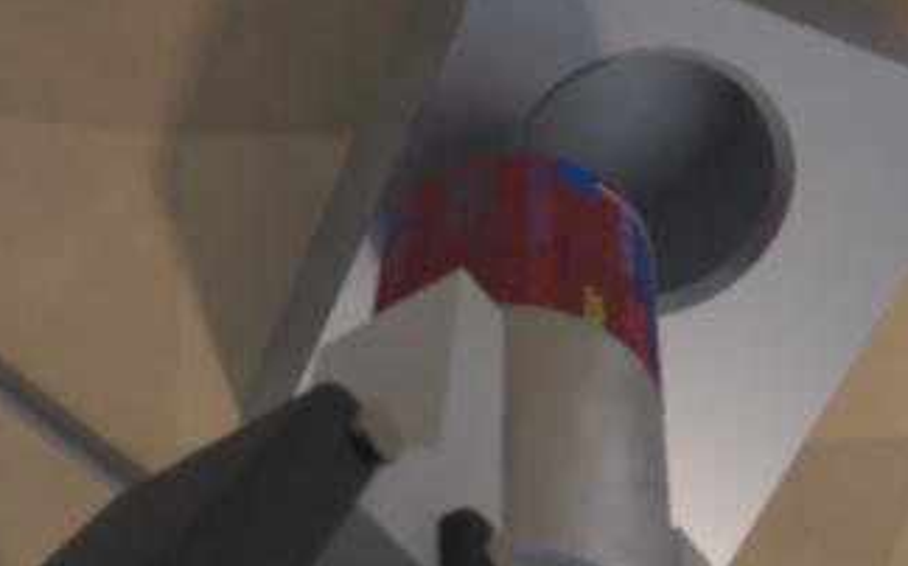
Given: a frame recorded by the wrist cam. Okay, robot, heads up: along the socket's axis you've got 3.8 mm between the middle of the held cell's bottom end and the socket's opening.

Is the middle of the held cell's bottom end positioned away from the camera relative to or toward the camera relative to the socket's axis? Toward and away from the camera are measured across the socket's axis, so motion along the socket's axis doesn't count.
away
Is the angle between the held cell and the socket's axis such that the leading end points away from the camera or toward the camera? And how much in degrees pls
toward, 3°
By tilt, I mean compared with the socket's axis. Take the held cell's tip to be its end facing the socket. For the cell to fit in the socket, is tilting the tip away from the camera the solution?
Yes
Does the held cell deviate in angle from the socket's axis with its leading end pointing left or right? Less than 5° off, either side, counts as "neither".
right
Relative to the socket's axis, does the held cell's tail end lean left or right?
left
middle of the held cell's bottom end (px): (517, 266)
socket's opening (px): (647, 189)
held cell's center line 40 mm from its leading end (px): (505, 502)
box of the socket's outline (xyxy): [512, 62, 779, 306]
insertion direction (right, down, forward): [-0.14, -0.48, 0.87]
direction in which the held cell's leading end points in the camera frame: [0.03, -0.58, 0.81]
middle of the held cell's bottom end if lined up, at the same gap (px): (653, 203)
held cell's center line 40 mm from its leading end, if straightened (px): (572, 464)
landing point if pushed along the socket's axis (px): (513, 251)
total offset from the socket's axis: 18.2 mm
